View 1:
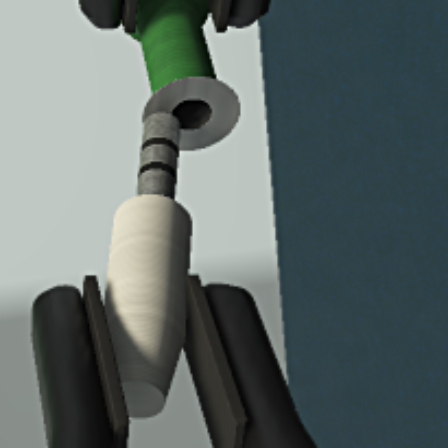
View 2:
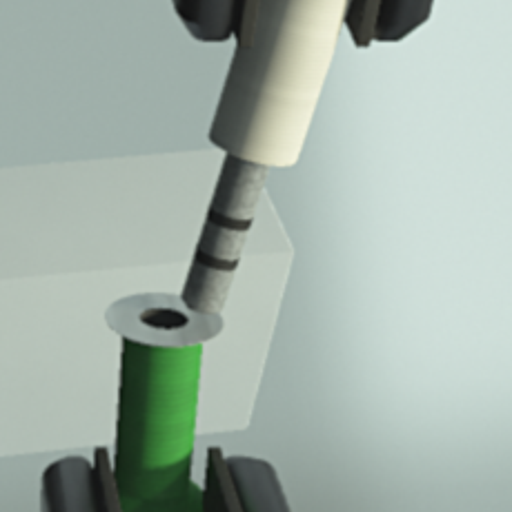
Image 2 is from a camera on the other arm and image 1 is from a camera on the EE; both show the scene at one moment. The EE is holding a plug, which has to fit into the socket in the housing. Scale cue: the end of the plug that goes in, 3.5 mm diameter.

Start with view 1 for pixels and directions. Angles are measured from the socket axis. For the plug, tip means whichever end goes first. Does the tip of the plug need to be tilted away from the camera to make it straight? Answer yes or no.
no
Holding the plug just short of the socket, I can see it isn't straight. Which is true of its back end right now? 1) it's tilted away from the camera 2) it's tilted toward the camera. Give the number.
2
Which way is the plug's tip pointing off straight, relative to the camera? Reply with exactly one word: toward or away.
away
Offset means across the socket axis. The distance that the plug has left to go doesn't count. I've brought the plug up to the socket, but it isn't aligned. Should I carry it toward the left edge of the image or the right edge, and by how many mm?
The right edge, 2.8 mm
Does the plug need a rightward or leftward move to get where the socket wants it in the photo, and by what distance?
Rightward, 2.8 mm
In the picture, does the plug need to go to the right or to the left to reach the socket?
It needs to go to the right.
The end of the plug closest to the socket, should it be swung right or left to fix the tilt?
It should be swung left.
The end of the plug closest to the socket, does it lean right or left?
It leans right.
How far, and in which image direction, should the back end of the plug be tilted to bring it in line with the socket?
11° to the right
